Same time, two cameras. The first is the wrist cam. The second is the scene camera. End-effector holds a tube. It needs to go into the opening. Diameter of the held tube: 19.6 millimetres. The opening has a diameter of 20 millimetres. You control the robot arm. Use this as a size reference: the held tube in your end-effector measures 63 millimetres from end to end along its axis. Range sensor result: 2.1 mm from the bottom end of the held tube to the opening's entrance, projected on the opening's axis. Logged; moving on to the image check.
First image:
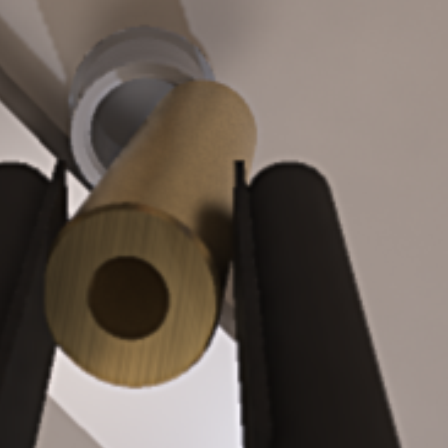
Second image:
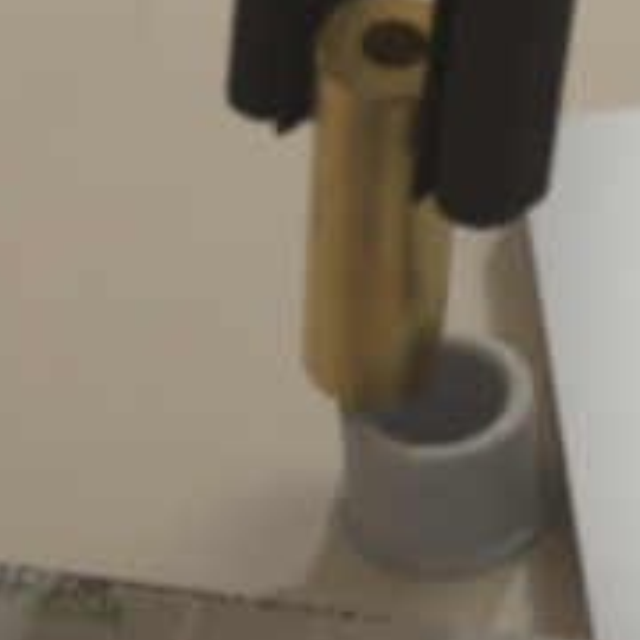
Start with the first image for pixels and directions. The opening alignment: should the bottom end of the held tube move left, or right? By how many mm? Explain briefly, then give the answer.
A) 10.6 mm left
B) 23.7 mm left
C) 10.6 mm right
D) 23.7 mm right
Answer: Tip at (203, 133), opening at (144, 133)
Gap along the axis ≈ 2.1 mm
Pushed straight in, it lands at (202, 130)
Its miss has a component of 58.0 px right
Scale that way ≈ 5.45 px/mm
Offset = 58.0 / 5.45 = 10.6 mm
So: A

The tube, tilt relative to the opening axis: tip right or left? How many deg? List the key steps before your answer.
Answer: Tip at (203, 133)
50 mm back along its center line: (150, 248)
If it were straight, that would be at (233, 273)
The difference has a component of 79.1 px left
At about 8.34 px/mm, that's 79.1 / 8.34 = 9.5 mm
Its back end leans asin(9.5 / 50) = 11° that way, so its tip points right
So: right, 11°

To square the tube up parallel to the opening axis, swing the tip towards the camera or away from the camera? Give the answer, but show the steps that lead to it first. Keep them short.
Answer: Tip at (203, 133)
50 mm back along its center line: (150, 248)
If it were straight, that would be at (233, 273)
The difference has a component of 31.2 px towards the camera
At about 8.09 px/mm, that's 31.2 / 8.09 = 3.9 mm
Its back end leans asin(3.9 / 50) = 4° that way, so its tip points away from the camera
So: towards
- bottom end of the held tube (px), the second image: (371, 353)
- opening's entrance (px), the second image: (435, 391)
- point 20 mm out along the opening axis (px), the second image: (425, 281)
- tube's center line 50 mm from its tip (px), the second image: (388, 110)
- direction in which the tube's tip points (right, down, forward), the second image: [-0.09, 0.68, 0.73]
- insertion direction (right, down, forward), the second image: [0.04, 0.79, 0.61]
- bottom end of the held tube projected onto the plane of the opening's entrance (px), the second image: (372, 364)

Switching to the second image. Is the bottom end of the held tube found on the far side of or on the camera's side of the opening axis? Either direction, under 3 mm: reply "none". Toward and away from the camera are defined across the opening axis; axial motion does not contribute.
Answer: far side

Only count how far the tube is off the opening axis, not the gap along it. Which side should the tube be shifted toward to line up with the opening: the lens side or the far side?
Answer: the lens side
